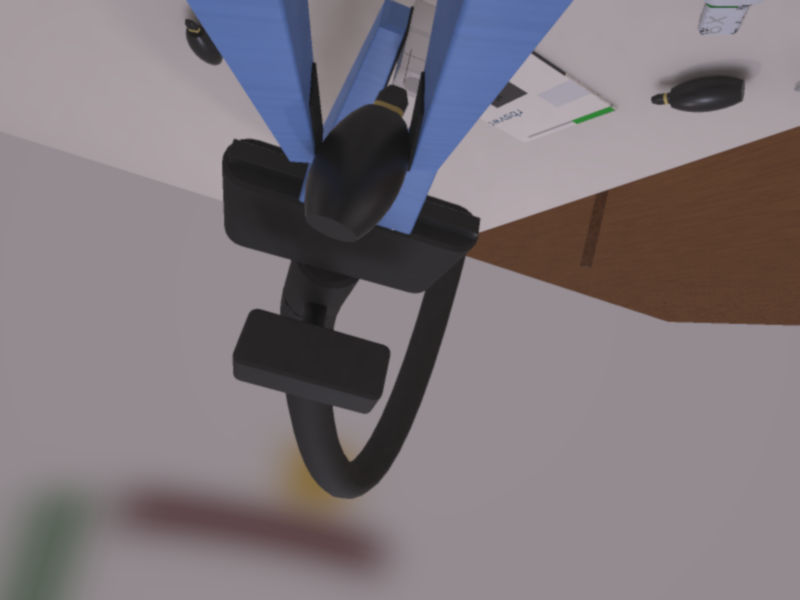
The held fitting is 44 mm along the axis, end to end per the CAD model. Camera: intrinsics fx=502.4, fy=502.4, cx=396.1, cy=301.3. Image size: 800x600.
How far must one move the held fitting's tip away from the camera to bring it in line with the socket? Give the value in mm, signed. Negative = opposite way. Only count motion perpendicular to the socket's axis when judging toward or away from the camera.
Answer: 2
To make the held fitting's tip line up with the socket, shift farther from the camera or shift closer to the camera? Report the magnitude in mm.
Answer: farther, 2 mm
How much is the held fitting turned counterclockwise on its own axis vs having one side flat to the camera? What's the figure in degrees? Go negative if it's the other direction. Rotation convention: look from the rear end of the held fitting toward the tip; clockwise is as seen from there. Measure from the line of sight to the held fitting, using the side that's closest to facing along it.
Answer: 13
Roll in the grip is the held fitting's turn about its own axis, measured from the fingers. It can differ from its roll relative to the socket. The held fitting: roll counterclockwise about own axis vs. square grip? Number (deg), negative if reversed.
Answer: 0
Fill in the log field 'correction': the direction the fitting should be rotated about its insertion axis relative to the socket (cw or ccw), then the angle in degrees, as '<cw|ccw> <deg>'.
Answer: cw 12
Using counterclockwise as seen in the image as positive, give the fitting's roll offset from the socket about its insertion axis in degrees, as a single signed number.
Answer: 12
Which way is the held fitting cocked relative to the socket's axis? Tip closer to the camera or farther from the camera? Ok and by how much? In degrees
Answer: farther, 4°
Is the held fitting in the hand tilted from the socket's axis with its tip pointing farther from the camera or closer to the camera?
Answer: farther
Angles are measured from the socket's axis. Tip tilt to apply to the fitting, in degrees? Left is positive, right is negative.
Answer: +10°
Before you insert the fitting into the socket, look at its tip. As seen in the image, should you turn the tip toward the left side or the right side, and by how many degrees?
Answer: The left side, 10 degrees
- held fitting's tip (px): [397, 89]
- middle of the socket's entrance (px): [420, 87]
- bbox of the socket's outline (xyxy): [403, 78, 436, 97]
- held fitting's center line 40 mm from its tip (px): [338, 213]
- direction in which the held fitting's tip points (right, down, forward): [0.35, -0.87, 0.33]
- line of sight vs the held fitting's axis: 50°
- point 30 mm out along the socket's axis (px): [398, 185]
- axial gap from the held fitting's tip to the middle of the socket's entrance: 4 mm
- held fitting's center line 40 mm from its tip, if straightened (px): [366, 227]
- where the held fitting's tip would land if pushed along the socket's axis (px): [400, 77]
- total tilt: 11°
